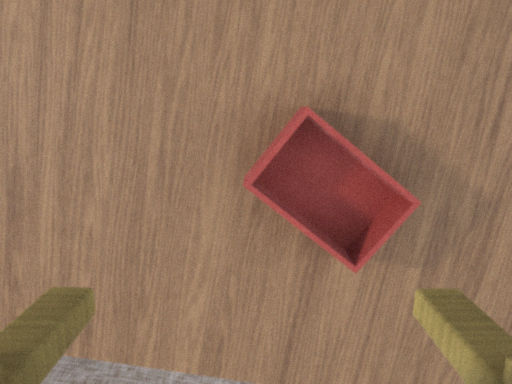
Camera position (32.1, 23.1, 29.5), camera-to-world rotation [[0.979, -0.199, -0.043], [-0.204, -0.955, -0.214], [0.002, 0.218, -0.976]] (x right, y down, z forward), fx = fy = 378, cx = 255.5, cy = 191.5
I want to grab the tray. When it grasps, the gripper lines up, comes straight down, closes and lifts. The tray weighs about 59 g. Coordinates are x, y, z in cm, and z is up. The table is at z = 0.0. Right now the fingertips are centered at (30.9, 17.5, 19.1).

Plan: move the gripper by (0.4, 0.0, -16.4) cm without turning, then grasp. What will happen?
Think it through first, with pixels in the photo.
Open fingertips: (193, 187) and (326, 188)
Their height above the table: 2.8 cm
Way in: clear.
The fingers overlap it by 0.8 cm from their tips.
Width at the pads: 1.4 cm
Once gripped, the pads press on it about 20° from head-on.
Weight: about 59 g
Center of mass: (327, 187), 5.6 cm horizontally from the middle of where it's gripped
The pads can hold that.
Answer: It's held firmly, and lifts cleanly.
